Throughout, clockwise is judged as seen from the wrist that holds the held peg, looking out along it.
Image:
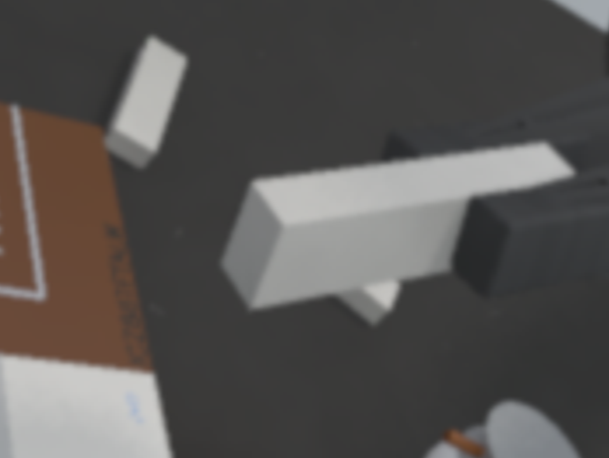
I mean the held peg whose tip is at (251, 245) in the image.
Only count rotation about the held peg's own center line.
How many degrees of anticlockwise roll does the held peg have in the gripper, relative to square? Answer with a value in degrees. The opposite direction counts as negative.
10.1
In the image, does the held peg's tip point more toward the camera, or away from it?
toward
